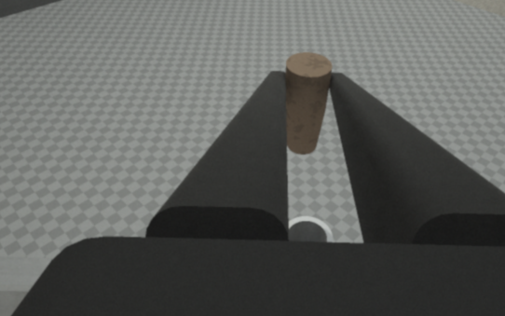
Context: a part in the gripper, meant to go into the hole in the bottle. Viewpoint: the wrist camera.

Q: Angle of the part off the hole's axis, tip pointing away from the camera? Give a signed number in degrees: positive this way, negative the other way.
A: 0

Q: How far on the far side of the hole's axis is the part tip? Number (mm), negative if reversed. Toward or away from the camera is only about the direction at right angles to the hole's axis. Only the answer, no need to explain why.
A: +16

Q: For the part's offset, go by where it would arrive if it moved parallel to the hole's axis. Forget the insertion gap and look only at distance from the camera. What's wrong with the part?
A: Too far from the camera.

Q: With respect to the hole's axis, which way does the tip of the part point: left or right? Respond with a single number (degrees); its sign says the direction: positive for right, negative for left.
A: -1

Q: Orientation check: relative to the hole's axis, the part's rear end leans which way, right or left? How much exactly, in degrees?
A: Right, 1 degree
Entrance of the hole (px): (306, 237)
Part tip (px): (301, 144)
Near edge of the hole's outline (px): (305, 255)
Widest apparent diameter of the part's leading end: 30 px
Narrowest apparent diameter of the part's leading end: 20 px
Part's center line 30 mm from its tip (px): (307, 81)
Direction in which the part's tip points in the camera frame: [-0.05, 0.86, 0.51]
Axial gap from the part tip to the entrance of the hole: 35 mm
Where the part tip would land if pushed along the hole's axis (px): (298, 206)
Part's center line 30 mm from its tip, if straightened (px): (305, 81)
